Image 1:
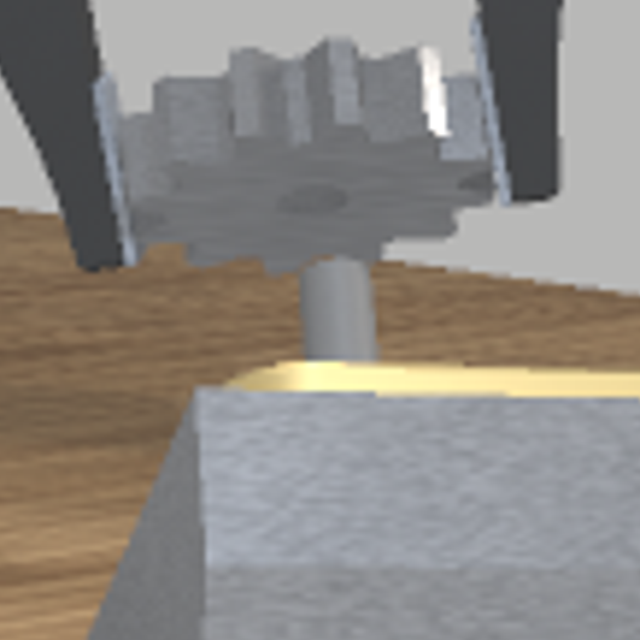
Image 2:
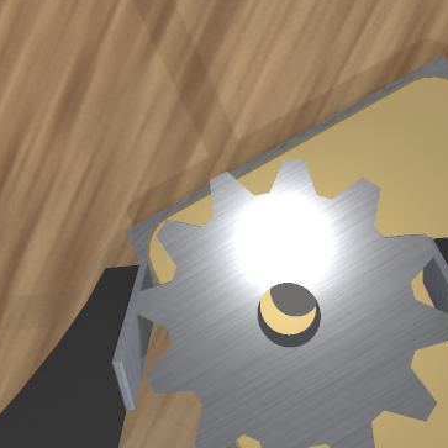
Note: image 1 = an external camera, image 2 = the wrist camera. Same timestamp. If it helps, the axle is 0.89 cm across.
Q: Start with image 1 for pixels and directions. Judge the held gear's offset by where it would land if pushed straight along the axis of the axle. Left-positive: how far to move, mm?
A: -1.9 mm

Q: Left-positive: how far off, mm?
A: 1.9 mm

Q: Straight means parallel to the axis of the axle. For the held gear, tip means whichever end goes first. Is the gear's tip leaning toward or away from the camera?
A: It's leaning away from the camera.

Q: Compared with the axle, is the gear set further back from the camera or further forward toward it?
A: Further forward

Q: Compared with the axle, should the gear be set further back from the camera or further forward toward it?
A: Further back
